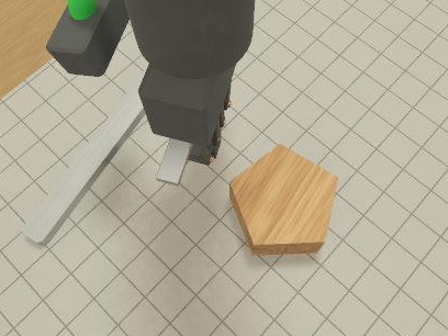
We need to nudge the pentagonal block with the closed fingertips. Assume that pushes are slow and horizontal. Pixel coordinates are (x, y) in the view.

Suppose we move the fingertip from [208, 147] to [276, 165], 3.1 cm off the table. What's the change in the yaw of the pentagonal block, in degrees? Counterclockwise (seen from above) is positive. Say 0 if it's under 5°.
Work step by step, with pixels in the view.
In the view, it goes mostly right.
The center of mass is at [283, 204]. Projected to the push's height, it's at [284, 198].
The push's line passes above the center of mass.
Pushing right, above the center of mass, turns it clockwise.
Answer: -21
